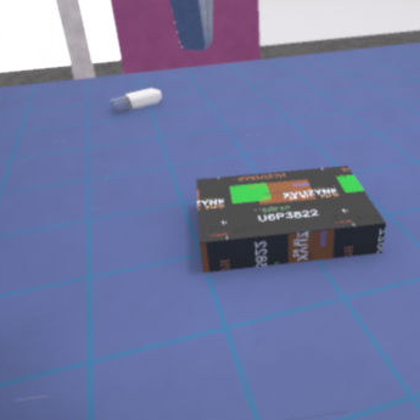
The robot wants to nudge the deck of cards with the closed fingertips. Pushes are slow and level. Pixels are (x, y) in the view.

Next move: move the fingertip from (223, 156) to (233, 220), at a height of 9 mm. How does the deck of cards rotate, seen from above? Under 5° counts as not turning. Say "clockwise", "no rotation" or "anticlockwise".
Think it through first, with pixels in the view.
In the view, it goes mostly down.
The center of mass is at (282, 213).
The push's line passes left of the center of mass.
Pushing down, left of the center of mass, turns it counterclockwise.
Answer: anticlockwise
